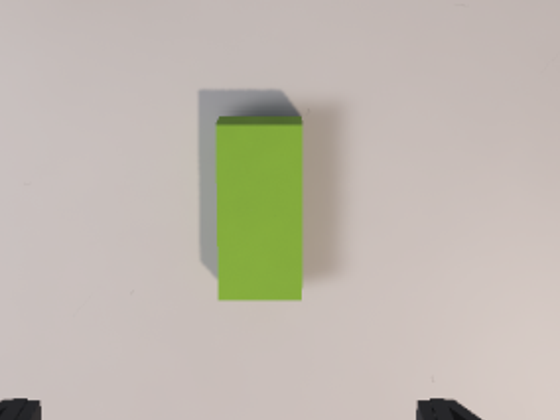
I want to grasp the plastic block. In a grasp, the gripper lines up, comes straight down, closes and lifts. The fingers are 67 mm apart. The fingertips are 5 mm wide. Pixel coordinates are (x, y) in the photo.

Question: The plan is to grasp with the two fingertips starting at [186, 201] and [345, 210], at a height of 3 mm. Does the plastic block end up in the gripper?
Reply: Yes
